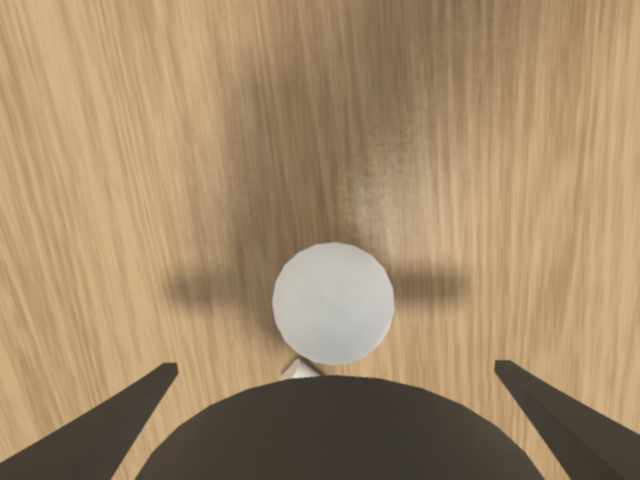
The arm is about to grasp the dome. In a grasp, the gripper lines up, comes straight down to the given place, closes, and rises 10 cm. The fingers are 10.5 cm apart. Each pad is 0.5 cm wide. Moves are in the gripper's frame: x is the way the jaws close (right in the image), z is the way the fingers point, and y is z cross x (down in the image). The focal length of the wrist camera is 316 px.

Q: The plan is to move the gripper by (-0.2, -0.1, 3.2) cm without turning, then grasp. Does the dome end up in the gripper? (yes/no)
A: no

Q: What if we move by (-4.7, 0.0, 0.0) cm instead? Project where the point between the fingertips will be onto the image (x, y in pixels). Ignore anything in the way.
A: (193, 367)
